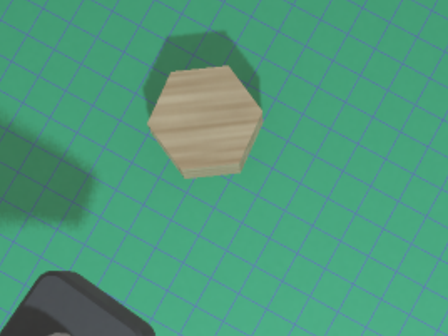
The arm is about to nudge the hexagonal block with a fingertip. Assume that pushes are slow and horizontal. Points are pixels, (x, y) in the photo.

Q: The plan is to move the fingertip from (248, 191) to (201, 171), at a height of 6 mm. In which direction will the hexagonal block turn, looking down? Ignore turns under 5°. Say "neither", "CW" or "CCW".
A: CW
